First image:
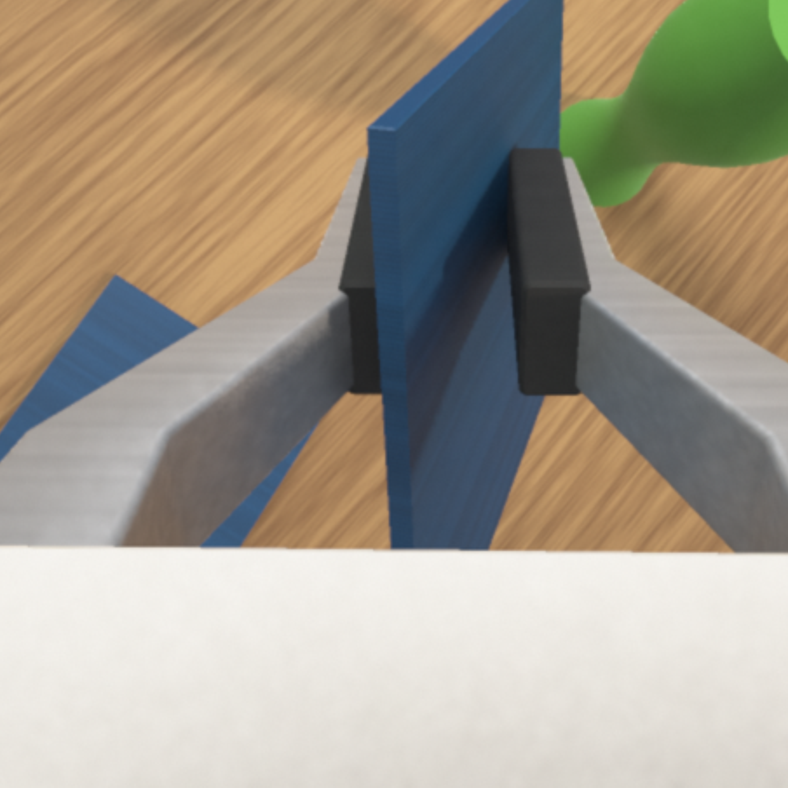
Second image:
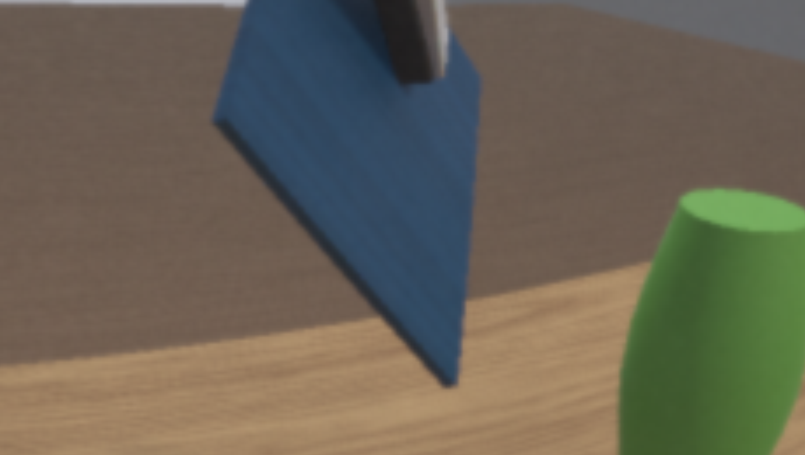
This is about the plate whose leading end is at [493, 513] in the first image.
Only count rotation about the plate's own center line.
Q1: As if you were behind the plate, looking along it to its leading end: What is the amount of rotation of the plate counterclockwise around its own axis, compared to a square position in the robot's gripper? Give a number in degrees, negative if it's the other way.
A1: -17
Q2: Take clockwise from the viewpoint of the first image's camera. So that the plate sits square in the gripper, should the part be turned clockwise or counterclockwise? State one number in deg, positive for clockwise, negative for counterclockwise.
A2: -17
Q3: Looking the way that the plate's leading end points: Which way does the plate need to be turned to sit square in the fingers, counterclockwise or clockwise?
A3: Counterclockwise
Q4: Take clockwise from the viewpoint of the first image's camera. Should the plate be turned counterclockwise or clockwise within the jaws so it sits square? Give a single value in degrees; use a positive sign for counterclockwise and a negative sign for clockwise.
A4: 17
